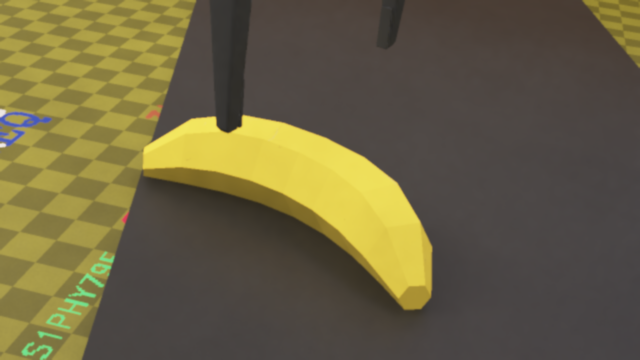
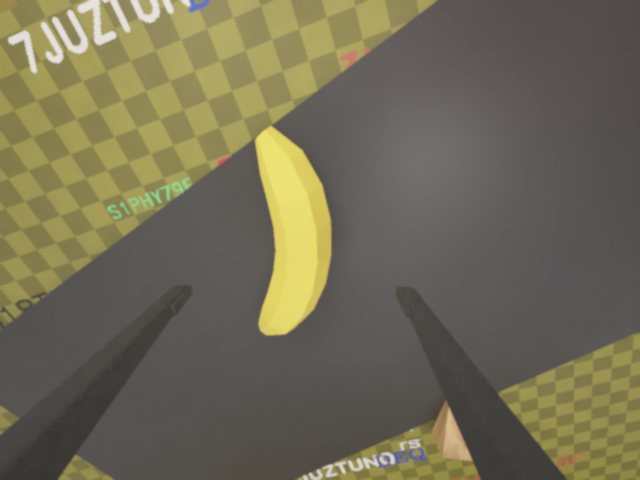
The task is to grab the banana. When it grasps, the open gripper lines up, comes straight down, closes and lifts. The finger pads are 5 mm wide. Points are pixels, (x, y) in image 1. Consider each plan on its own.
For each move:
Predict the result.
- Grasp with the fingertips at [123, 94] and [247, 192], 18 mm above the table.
It slips out as the fingers close.
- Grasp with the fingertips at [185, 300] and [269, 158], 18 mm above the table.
A finger hits the banana on the way in.
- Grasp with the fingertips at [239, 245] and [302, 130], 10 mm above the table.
It's held firmly, and lifts cleanly.
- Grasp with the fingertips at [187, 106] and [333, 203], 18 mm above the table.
A finger hits the banana on the way in.
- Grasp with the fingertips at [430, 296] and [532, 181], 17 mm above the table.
The fingers miss it, and close on air.
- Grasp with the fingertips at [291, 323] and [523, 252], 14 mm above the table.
The fingers miss it, and close on air.
